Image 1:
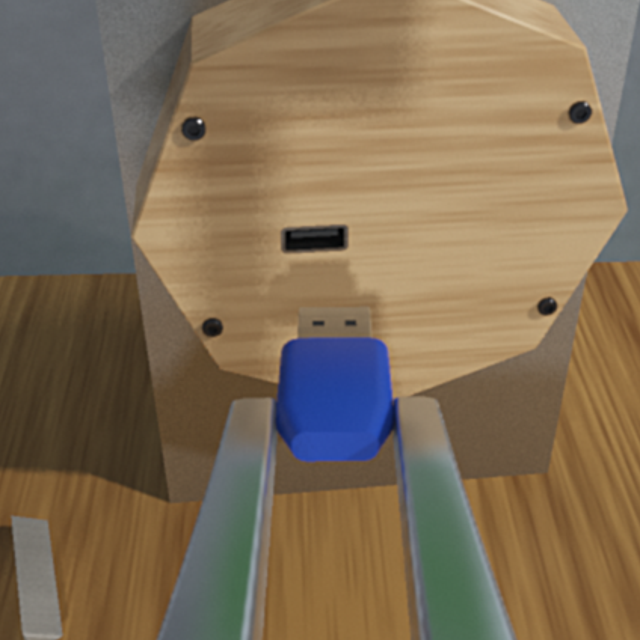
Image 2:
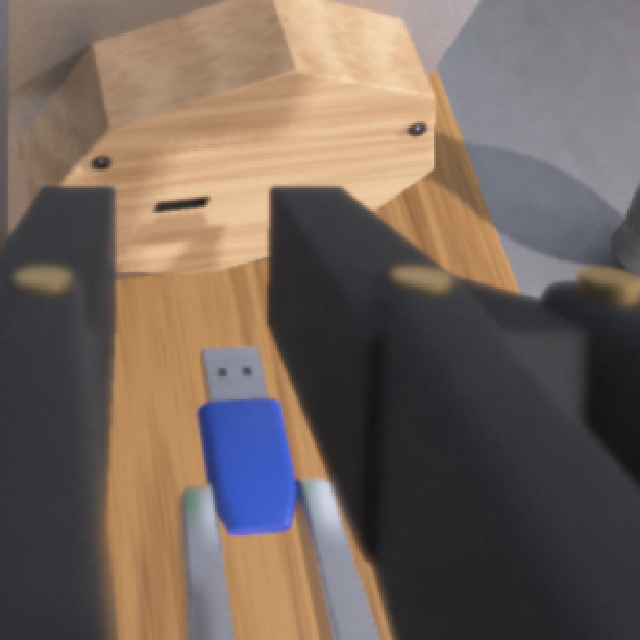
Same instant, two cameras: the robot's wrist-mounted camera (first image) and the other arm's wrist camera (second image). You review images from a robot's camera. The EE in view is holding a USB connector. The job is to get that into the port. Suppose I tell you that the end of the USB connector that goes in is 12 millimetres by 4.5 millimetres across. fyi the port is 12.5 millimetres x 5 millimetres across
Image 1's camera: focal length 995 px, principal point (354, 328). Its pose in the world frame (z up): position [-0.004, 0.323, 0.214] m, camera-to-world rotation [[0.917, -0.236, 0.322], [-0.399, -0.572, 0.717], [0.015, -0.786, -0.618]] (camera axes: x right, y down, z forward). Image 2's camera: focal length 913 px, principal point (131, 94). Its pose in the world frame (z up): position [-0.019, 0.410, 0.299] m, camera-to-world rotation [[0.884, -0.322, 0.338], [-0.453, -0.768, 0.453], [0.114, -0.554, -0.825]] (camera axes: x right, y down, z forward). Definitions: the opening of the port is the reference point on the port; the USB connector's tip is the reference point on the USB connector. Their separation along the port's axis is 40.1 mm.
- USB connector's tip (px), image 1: (334, 317)
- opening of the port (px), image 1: (314, 239)
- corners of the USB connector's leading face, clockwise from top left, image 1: (298, 306), (370, 306), (369, 329), (299, 329)
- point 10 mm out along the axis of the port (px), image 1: (319, 266)
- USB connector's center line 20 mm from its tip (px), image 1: (334, 383)
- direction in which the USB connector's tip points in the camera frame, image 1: [-0.02, -0.51, 0.86]
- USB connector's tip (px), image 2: (228, 351)
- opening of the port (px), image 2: (181, 204)
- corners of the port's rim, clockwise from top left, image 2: (158, 202), (208, 196), (204, 206), (155, 212)
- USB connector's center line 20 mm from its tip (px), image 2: (245, 445)
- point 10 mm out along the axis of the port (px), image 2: (190, 241)
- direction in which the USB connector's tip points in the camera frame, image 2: [-0.10, -0.75, 0.65]
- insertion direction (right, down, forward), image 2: [-0.18, -0.83, 0.53]
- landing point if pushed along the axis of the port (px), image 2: (187, 185)
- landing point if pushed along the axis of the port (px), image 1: (313, 196)

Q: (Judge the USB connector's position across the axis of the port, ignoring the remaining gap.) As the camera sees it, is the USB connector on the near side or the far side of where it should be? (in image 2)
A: the near side

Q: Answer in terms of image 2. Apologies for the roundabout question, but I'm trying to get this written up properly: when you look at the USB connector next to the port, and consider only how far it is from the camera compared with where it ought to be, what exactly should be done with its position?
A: Move it farther from the camera

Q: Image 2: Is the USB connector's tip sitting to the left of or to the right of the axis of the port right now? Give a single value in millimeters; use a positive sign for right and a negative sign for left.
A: 2.5

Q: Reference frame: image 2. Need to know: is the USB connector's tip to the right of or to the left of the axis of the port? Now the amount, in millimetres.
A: 2.5 mm right

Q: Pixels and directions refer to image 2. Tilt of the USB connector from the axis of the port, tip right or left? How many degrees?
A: 3.6° right

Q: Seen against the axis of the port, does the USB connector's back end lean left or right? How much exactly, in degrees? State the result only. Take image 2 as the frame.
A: 3.6° left

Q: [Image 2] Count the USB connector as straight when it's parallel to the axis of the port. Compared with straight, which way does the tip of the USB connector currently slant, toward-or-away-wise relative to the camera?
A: Away from the camera

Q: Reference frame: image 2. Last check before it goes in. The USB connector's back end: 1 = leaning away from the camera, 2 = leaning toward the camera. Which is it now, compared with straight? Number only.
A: 2
